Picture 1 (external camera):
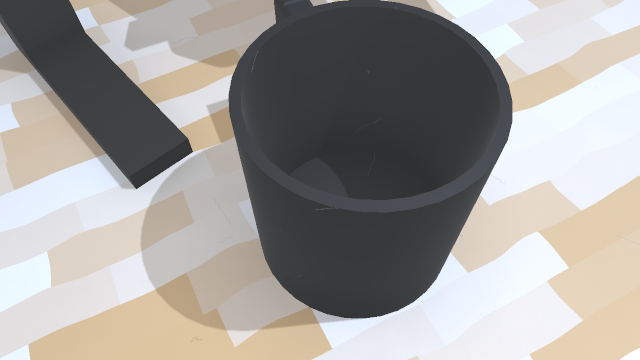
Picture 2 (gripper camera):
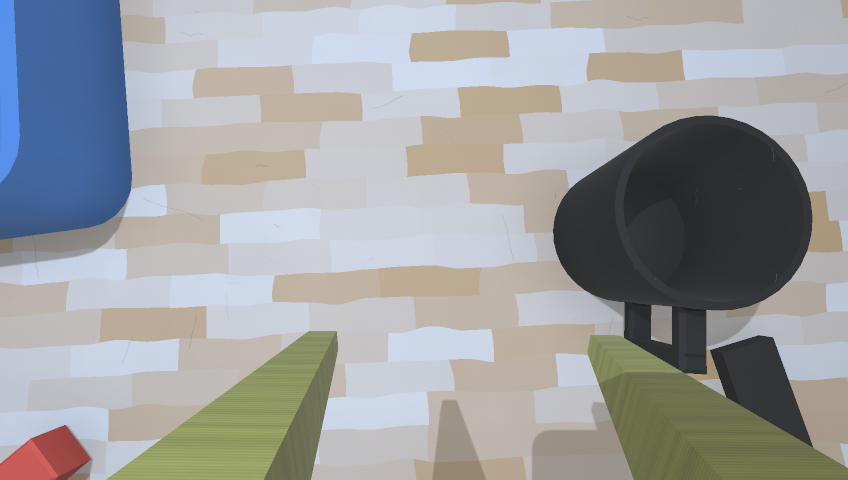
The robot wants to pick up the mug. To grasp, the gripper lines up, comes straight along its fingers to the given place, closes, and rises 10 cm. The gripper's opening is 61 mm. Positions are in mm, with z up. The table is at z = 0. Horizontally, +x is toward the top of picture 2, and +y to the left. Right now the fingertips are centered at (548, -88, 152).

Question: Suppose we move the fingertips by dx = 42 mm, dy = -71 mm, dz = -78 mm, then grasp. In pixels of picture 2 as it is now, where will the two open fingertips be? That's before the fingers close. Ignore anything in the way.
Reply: (539, 216) and (679, 218)

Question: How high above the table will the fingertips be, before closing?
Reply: 73 mm

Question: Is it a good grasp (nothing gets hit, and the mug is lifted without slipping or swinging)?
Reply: Yes

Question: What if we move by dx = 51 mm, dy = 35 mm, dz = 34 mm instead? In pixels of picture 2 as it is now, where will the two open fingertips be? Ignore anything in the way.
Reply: (105, 67) and (453, 72)

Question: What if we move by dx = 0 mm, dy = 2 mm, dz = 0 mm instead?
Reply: (329, 339) and (581, 343)

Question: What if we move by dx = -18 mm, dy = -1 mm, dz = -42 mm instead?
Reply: (364, 378) and (545, 380)

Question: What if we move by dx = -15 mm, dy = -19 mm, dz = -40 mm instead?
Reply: (418, 370) and (602, 373)

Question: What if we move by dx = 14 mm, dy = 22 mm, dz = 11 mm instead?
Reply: (230, 283) and (508, 287)

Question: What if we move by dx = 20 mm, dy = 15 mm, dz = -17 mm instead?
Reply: (296, 261) and (510, 264)

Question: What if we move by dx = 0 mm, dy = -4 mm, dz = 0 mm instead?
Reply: (353, 339) and (604, 343)
